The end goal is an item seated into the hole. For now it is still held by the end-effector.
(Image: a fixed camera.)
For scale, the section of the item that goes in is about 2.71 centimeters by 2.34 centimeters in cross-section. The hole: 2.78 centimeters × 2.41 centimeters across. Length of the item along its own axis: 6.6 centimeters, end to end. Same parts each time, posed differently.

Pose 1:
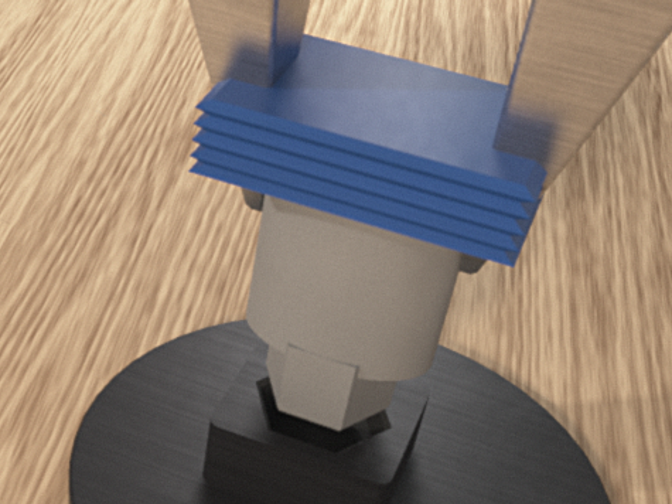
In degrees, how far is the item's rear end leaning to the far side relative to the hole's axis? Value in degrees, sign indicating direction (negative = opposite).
0.0
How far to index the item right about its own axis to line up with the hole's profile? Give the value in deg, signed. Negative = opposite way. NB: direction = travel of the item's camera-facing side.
0.0
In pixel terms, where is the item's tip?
(326,388)
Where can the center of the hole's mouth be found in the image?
(322,404)
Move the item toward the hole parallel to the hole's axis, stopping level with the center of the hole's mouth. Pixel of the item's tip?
(322,404)
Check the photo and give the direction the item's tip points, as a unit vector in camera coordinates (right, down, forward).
[-0.07, 0.74, 0.67]

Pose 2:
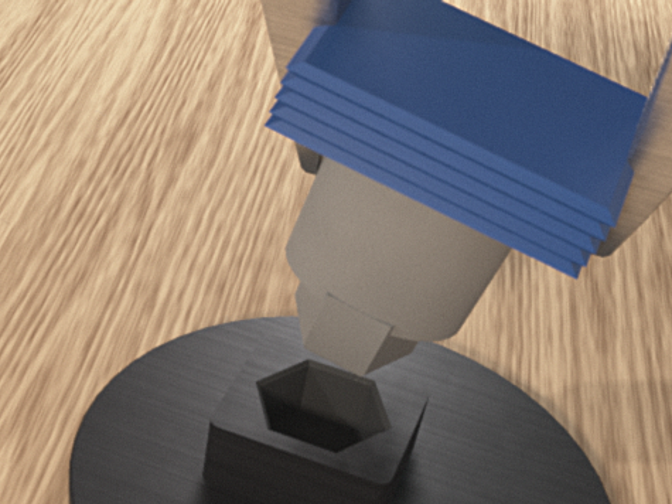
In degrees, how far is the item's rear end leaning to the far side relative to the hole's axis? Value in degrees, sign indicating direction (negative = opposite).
-10.1
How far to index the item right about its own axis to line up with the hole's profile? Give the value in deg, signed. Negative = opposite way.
0.0
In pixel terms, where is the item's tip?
(350,327)
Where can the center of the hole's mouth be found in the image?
(322,404)
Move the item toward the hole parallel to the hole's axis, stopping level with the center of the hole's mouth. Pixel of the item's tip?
(339,374)
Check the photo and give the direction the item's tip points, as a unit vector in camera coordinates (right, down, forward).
[-0.20, 0.57, 0.80]

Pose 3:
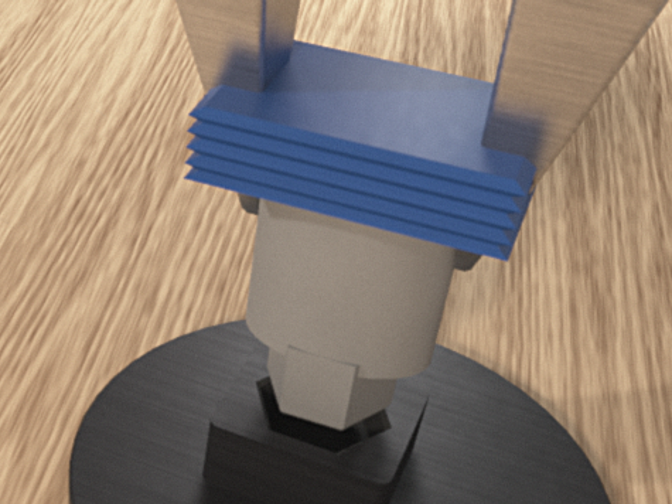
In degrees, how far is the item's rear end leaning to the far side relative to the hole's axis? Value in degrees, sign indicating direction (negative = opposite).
0.4
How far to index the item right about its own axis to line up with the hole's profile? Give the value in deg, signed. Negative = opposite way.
-1.0
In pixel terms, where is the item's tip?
(327,389)
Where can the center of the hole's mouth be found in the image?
(322,404)
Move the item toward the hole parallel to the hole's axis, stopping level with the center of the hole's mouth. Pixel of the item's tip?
(325,398)
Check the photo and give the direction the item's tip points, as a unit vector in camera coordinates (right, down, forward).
[-0.04, 0.75, 0.66]

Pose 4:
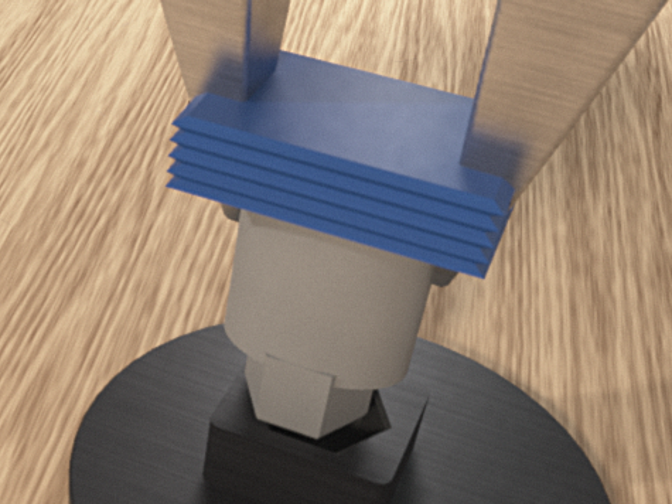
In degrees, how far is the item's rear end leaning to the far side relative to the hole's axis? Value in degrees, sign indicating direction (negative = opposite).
0.0
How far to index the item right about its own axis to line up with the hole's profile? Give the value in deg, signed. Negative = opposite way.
-0.8
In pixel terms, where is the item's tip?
(304,397)
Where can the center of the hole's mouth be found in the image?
(322,404)
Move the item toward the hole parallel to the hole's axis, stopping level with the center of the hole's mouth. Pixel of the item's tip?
(303,397)
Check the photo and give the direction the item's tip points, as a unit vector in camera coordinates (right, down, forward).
[-0.07, 0.74, 0.67]

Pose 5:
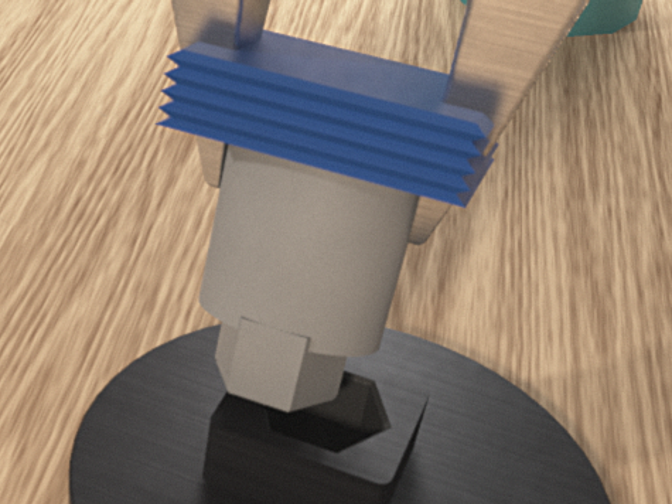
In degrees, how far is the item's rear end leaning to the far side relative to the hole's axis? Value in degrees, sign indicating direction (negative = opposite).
13.1
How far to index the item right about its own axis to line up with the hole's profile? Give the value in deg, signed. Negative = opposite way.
-0.8
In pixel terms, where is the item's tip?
(273,381)
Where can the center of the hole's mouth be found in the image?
(322,404)
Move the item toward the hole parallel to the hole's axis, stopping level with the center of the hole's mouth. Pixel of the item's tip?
(271,391)
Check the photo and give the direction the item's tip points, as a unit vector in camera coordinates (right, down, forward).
[-0.15, 0.86, 0.49]

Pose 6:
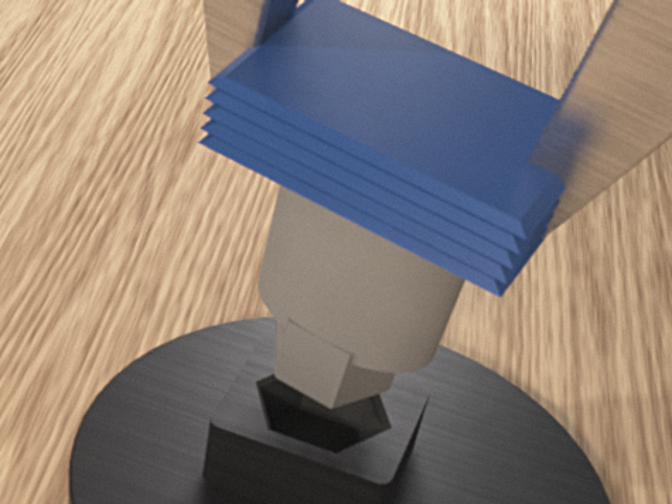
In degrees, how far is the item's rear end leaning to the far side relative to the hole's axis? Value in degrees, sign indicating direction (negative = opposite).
-8.4
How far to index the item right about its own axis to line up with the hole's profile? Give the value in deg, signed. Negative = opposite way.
9.8
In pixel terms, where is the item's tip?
(330,361)
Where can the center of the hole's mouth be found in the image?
(322,404)
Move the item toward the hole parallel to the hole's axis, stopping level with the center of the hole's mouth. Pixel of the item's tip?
(322,396)
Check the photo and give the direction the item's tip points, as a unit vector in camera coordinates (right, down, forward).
[-0.09, 0.63, 0.78]

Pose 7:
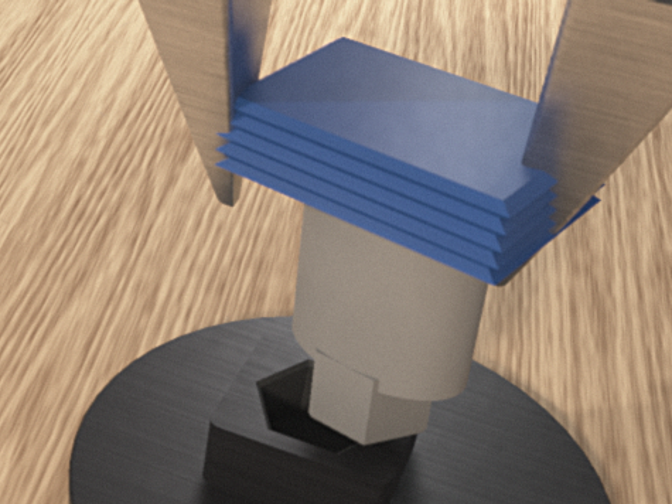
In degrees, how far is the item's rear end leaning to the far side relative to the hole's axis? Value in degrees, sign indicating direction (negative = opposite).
0.4
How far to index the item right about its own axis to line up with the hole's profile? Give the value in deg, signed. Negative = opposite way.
18.2
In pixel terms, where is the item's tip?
(369,404)
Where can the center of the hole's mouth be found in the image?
(322,404)
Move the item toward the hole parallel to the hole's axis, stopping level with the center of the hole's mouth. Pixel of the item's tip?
(365,418)
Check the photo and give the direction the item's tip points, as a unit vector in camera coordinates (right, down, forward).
[0.00, 0.76, 0.65]
